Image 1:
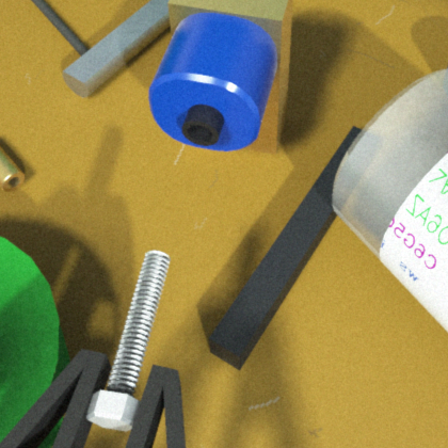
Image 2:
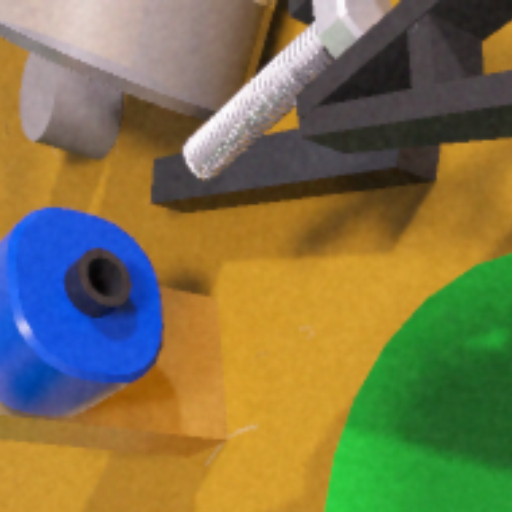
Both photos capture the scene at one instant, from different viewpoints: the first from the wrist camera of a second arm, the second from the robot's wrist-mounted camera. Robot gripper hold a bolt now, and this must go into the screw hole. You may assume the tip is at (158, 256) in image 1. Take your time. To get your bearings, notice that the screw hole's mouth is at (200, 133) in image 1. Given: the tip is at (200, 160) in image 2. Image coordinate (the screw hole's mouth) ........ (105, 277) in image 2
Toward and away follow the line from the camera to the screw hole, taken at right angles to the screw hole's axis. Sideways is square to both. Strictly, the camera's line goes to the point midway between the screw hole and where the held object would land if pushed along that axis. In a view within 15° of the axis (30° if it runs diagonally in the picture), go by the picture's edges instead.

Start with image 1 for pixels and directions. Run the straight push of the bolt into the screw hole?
Not yet. Tilt the bolt's rear end 4 deg to the left, pivoting on its tip. Shift the bolt 3.8 mm further from the camera. Then push it straight in.
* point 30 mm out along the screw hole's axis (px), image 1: (158, 250)
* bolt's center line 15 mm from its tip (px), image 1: (136, 333)
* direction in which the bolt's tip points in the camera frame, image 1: [0.15, -0.76, 0.64]
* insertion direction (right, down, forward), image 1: [0.20, -0.72, 0.66]
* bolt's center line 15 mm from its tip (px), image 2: (276, 91)
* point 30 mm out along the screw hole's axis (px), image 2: (212, 190)
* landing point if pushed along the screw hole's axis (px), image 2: (82, 263)
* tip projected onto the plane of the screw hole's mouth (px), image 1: (205, 124)
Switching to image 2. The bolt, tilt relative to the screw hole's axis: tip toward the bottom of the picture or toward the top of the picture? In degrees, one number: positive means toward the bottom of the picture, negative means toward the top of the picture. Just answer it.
1
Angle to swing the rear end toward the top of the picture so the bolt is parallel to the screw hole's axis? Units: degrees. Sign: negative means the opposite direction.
-1
